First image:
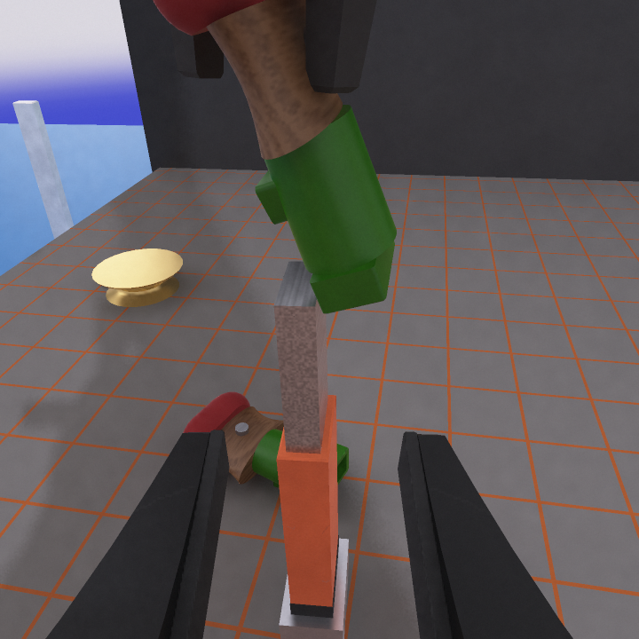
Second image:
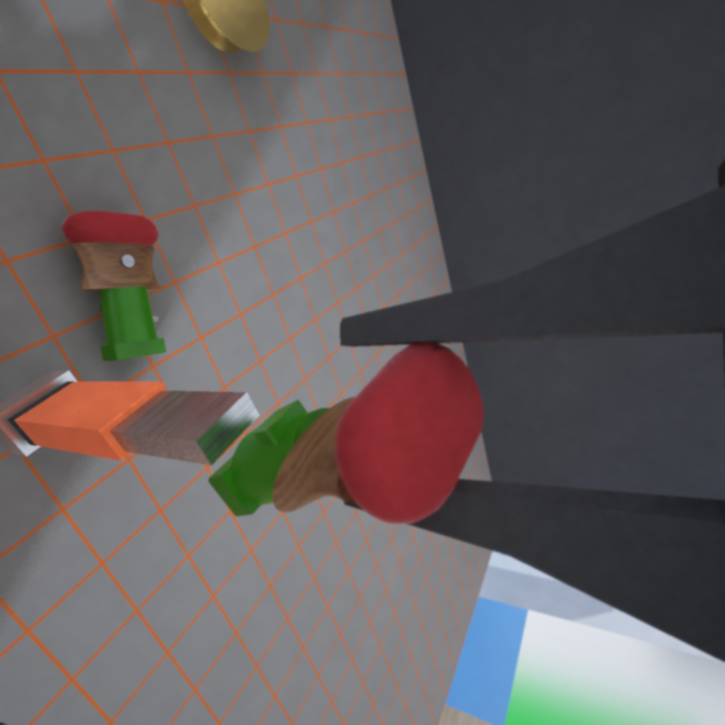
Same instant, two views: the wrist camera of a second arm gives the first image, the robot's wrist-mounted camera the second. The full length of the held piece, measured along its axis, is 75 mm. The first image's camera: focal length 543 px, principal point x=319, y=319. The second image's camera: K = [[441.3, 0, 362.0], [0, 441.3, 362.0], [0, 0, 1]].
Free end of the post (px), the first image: x=301, y=282
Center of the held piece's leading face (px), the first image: x=361, y=276
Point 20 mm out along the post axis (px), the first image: x=297, y=204
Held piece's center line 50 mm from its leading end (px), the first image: x=280, y=61
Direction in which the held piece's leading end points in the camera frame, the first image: [0.35, 0.81, 0.46]
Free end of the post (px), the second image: x=230, y=427
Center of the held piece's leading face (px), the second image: x=253, y=467
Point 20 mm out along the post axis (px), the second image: x=277, y=431
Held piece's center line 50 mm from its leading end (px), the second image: x=361, y=438
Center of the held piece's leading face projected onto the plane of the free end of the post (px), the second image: x=247, y=466
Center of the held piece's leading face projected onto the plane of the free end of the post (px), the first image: x=361, y=287

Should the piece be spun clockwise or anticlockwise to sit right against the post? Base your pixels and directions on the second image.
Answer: anticlockwise

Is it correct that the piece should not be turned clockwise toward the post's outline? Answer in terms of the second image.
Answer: Yes

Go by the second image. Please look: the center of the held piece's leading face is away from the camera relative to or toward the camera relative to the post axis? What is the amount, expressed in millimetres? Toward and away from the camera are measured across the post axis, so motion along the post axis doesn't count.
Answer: Away, 9.9 mm

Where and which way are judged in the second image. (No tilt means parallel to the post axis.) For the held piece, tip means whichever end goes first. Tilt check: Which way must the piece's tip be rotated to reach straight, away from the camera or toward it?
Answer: The tip must be rotated 14.4° toward the camera.

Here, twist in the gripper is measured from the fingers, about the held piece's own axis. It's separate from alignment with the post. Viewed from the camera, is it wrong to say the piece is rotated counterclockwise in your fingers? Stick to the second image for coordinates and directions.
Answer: No

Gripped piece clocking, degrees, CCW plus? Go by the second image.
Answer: +30.9°

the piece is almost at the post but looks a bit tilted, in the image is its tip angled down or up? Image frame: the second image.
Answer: its tip is angled down.

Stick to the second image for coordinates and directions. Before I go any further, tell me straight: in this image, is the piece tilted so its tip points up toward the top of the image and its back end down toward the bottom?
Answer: No

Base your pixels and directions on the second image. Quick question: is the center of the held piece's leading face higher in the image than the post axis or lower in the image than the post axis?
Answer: Lower
